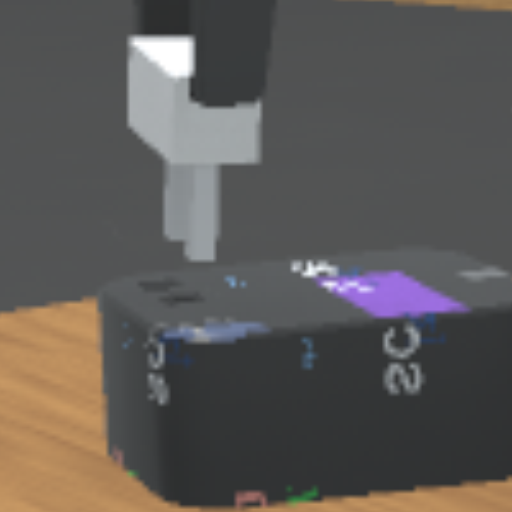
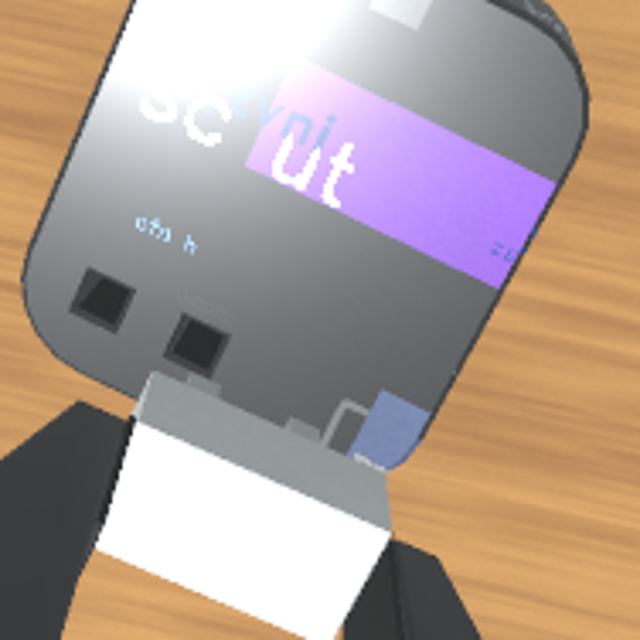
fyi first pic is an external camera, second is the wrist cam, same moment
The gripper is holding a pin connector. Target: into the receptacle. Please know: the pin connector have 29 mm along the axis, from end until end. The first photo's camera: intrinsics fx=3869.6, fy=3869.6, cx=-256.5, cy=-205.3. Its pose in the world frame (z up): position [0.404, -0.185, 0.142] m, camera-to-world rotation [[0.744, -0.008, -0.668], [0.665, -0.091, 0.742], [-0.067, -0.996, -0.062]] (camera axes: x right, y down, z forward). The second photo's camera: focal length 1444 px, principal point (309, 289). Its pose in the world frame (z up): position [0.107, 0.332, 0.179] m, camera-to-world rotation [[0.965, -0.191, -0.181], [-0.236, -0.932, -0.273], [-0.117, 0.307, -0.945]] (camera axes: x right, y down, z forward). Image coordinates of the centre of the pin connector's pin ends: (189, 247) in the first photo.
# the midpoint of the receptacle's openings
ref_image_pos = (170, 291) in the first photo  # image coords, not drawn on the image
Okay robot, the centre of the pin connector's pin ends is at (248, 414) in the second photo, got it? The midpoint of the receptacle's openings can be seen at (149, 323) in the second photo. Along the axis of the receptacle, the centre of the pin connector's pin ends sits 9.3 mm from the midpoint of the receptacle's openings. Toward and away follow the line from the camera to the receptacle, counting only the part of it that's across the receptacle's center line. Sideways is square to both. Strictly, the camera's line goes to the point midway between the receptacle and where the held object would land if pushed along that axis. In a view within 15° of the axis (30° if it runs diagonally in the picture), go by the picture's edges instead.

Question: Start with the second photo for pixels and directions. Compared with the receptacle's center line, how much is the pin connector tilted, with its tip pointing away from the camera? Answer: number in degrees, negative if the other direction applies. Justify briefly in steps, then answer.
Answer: Tip at (248, 414)
20 mm back along its center line: (240, 495)
If it were straight, that would be at (216, 495)
The difference has a component of 11.1 px towards the camera
At about 9.34 px/mm, that's 11.1 / 9.34 = 1.2 mm
Its tail end leans asin(1.2 / 20) = 3° that way, so its tip points away from the camera
Answer: +3

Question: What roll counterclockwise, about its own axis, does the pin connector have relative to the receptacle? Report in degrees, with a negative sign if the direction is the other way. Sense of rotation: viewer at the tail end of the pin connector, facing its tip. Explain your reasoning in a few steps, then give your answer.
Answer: Across its tip, its midline runs from (183, 385) to (313, 443)
Matched to the receptacle, that would run from (183, 386) to (313, 442)
So it's rolled about 1° clockwise
Answer: -1

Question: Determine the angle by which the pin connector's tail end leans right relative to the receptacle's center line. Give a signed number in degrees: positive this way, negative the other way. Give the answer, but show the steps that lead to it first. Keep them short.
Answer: Tip at (248, 414)
20 mm back along its center line: (240, 495)
If it were straight, that would be at (216, 495)
The difference has a component of 20.9 px right
At about 10.41 px/mm, that's 20.9 / 10.41 = 2.0 mm
Its tail end leans asin(2.0 / 20) = 6° that way, so its tip points left
Answer: +6

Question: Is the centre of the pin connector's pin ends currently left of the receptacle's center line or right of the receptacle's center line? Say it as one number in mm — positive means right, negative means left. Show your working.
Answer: Tip at (248, 414), receptacle at (149, 323)
Gap along the axis ≈ 9.3 mm
Pushed straight in, it lands at (261, 383)
Its miss has a component of 127.2 px right
Scale that way ≈ 8.71 px/mm
Offset = 127.2 / 8.71 = 14.6 mm
Answer: +14.6

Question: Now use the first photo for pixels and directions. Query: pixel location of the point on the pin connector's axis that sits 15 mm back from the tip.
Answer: (191, 148)

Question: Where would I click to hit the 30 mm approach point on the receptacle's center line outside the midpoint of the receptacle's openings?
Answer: (159, 96)

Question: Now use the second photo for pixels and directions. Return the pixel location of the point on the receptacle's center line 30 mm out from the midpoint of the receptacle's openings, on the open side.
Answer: (79, 427)

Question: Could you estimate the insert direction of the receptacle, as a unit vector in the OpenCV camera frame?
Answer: [0.12, -0.31, 0.94]

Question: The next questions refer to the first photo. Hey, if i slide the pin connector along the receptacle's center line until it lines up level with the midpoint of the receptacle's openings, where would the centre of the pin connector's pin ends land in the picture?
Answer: (193, 309)

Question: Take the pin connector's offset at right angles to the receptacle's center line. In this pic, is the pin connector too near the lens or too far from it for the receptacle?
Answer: Too near

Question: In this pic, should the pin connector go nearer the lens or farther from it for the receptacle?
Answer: Farther
